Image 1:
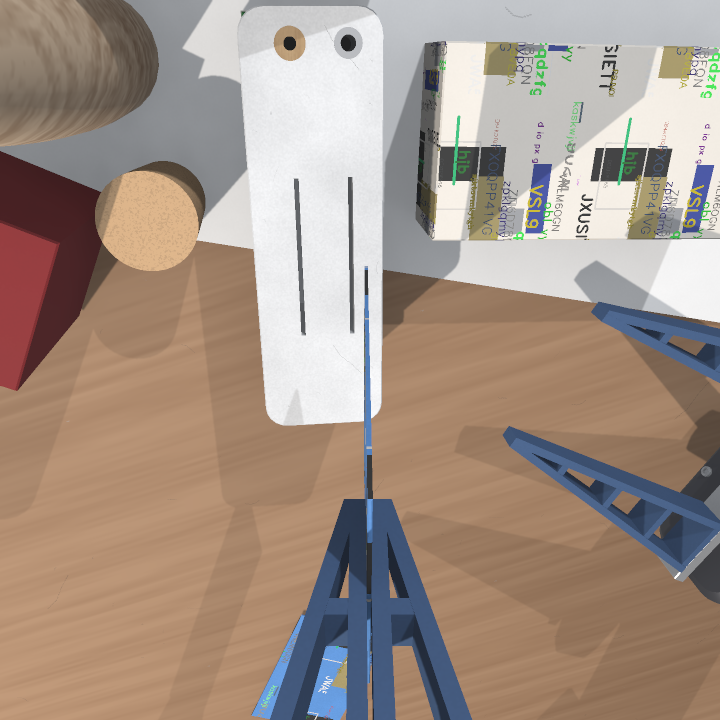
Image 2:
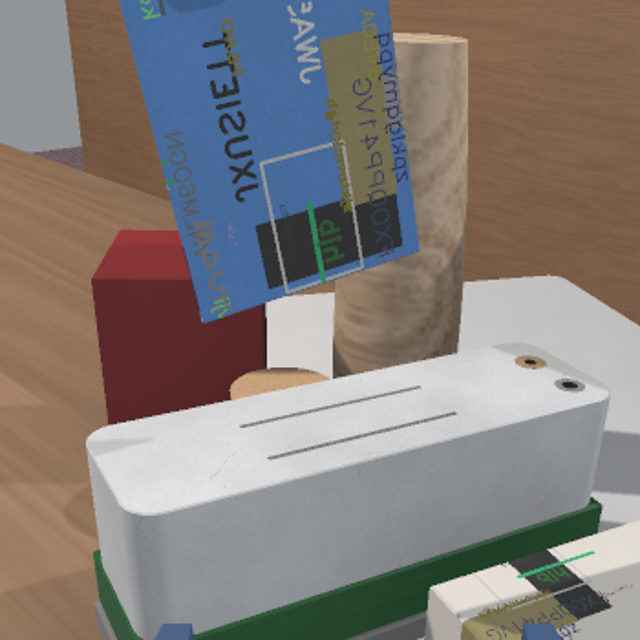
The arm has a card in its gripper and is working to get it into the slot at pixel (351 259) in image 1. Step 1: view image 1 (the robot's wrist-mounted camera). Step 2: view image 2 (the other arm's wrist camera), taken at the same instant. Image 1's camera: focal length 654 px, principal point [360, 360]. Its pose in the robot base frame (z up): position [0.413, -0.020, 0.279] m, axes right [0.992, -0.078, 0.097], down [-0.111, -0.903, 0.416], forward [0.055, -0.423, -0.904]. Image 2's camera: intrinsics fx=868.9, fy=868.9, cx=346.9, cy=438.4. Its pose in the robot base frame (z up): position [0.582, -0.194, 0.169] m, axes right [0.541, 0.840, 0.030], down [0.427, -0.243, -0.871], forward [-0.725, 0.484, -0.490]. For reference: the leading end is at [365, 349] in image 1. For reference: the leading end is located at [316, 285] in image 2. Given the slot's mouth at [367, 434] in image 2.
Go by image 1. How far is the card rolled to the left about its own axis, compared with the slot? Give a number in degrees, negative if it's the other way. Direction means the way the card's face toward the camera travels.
0
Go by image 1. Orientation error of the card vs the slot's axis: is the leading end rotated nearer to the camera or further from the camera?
Nearer
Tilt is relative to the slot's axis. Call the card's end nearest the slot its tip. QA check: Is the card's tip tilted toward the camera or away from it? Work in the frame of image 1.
The tip is tilted 8° toward the camera.
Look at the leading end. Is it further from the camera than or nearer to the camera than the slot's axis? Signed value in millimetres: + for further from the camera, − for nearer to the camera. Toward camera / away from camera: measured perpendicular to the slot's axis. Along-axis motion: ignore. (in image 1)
+15.0
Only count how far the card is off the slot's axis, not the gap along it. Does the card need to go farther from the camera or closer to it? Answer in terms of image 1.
Closer to the camera, by 15.0 mm.
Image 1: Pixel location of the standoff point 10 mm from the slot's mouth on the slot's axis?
[353, 267]
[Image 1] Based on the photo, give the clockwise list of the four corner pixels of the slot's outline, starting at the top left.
[347, 179], [352, 179], [354, 331], [350, 331]
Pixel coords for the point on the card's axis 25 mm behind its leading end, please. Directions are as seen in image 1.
[366, 401]
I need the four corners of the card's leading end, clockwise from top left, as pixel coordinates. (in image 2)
[208, 320], [412, 252], [414, 253], [209, 322]
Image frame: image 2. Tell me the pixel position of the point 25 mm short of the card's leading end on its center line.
[294, 171]
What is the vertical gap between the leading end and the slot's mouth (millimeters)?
41.5 mm
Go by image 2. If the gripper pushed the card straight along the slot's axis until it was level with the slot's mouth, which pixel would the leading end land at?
[314, 448]
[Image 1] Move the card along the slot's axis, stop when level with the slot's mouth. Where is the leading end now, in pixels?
[353, 301]
